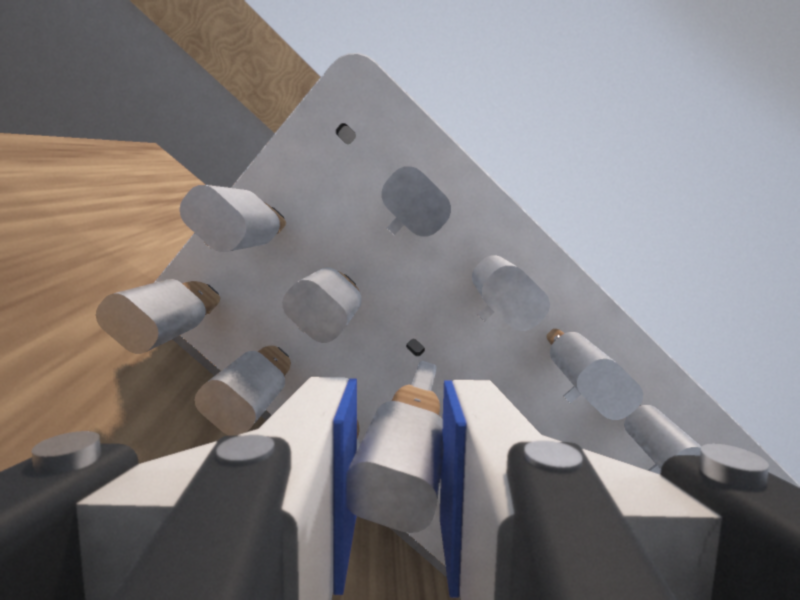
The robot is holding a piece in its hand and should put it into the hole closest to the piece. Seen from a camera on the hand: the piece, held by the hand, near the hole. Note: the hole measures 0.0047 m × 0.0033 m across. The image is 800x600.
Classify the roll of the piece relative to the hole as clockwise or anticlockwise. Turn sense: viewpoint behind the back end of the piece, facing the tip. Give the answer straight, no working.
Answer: anticlockwise
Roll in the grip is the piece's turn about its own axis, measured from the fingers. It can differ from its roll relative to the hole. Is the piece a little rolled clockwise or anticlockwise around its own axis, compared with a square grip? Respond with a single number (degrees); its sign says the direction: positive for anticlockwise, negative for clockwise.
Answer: -13
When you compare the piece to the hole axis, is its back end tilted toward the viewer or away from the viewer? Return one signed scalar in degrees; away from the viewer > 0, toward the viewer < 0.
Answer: +1
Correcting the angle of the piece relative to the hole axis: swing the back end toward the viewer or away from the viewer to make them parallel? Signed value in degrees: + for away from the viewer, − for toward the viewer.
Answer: -1
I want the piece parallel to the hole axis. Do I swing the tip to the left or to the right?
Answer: left
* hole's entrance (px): (415, 347)
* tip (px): (427, 367)
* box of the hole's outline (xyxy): [406, 338, 425, 356]
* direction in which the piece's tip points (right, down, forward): [0.17, -0.21, 0.96]
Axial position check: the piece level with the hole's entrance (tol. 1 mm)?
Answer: no
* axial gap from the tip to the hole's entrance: 12.1 mm
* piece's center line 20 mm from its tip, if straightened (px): (427, 407)
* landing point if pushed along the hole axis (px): (427, 350)
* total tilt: 6 degrees
